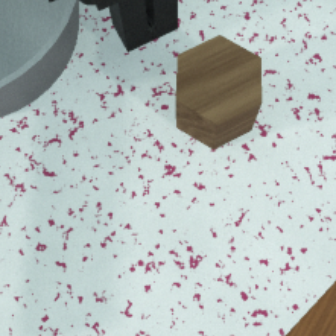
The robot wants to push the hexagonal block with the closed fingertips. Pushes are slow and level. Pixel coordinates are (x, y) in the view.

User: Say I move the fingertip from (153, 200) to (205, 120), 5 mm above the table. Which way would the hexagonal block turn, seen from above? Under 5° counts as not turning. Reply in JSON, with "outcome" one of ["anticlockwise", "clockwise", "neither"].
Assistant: {"outcome": "neither"}
